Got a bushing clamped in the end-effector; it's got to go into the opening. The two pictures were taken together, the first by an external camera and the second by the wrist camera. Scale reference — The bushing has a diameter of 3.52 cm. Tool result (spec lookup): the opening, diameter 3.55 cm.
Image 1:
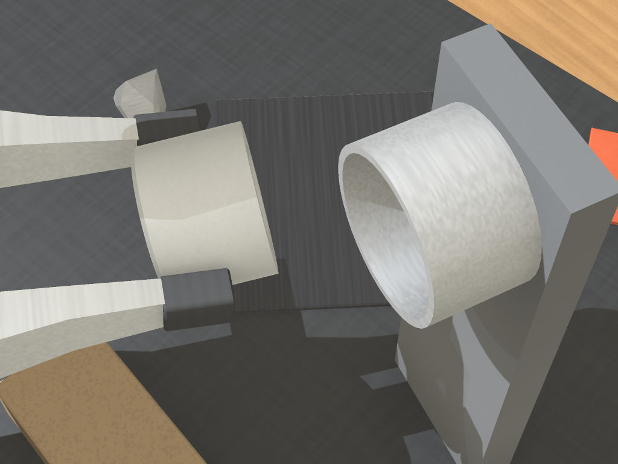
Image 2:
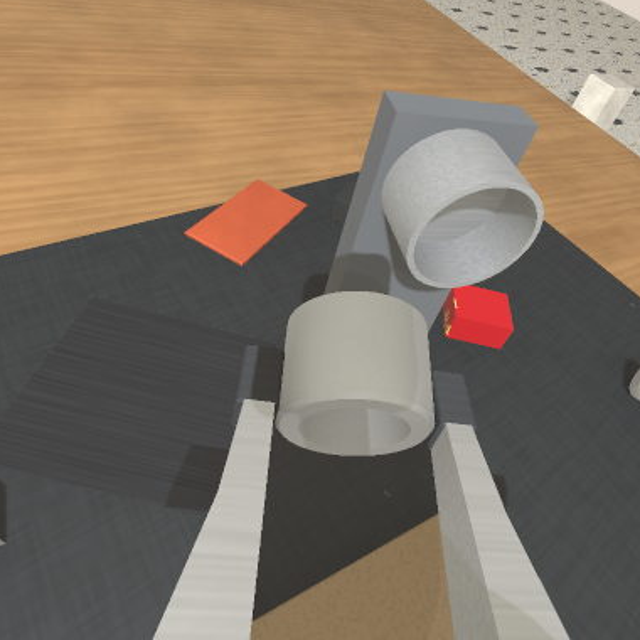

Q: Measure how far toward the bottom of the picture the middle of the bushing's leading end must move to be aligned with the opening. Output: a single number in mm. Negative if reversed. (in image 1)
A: 17.7
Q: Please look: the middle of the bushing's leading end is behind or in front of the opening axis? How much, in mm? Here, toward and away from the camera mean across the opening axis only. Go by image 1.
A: 33.7 mm behind
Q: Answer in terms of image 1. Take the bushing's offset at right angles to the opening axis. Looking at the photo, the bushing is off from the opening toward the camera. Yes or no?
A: No
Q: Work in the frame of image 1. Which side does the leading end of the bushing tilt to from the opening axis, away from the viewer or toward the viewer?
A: toward
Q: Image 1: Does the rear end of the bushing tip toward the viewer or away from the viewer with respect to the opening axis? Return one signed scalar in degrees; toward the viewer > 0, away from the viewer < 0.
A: -14
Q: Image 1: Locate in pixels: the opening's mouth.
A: [383, 237]
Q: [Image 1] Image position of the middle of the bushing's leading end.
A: [259, 197]
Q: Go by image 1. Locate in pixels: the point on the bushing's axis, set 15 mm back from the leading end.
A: [194, 213]
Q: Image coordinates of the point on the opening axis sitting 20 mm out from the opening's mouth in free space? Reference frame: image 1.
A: [292, 275]
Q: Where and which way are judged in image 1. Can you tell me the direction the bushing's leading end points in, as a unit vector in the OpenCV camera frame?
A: [0.97, -0.24, 0.01]
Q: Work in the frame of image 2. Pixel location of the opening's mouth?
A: [476, 239]
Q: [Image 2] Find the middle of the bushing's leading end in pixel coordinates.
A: [357, 331]
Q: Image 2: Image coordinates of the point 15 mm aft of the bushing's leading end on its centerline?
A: [355, 387]
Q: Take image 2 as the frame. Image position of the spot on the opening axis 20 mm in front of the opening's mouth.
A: [510, 296]
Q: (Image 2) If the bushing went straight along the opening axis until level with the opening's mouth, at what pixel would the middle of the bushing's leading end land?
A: [345, 293]
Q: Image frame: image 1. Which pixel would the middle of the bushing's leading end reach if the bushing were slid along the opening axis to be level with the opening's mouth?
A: [310, 176]
